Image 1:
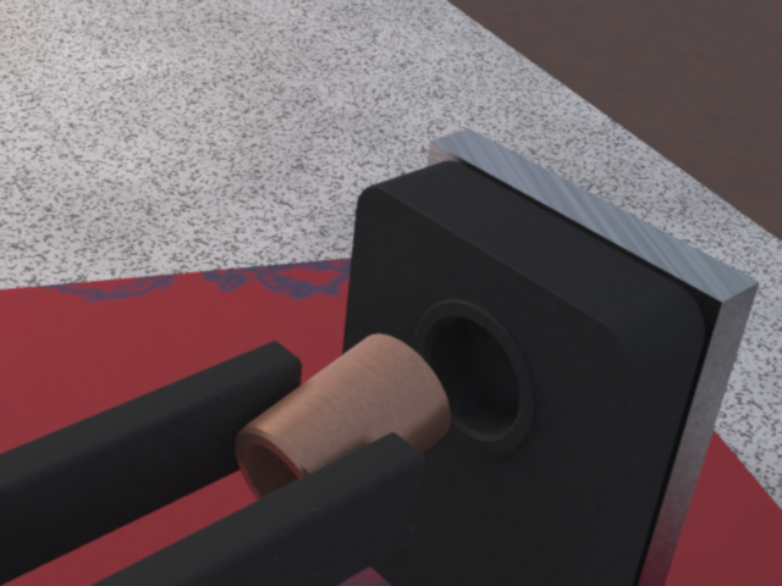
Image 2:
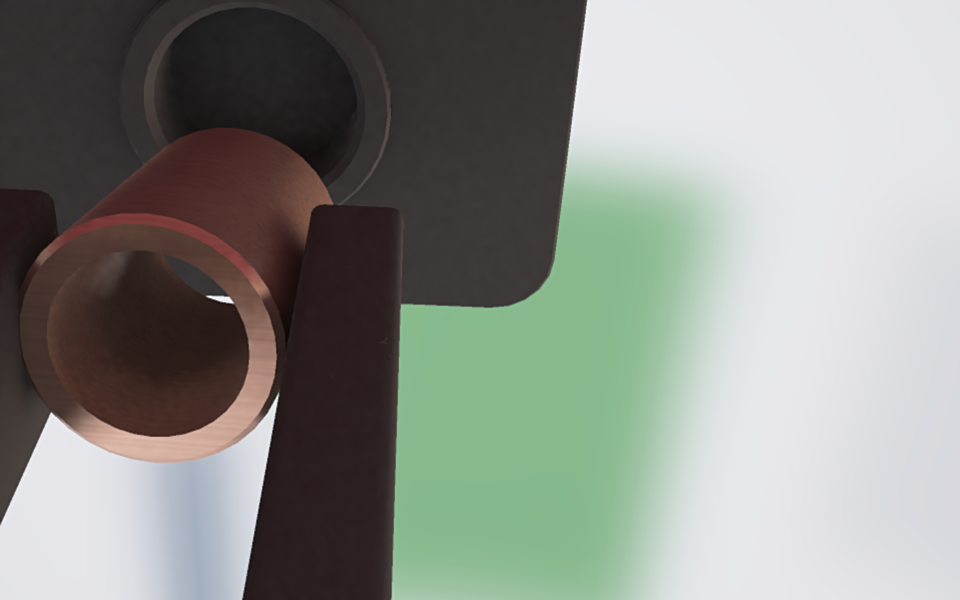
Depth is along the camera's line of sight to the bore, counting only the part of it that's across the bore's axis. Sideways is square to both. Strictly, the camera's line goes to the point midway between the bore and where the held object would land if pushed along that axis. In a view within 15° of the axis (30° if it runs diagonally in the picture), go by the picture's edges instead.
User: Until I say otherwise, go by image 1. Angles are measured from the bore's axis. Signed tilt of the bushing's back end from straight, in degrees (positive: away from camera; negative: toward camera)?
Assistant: +5°

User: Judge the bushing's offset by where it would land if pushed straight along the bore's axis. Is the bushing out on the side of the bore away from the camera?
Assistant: No

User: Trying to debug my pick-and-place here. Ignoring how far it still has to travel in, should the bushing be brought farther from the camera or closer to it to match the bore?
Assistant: Farther

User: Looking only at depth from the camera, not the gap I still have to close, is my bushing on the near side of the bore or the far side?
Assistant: It's on the near side.

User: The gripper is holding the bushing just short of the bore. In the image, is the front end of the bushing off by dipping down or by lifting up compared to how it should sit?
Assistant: up

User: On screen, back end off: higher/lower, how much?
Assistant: Lower, 10°

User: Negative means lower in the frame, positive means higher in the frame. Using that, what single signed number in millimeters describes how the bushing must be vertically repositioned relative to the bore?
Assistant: -3.8 mm
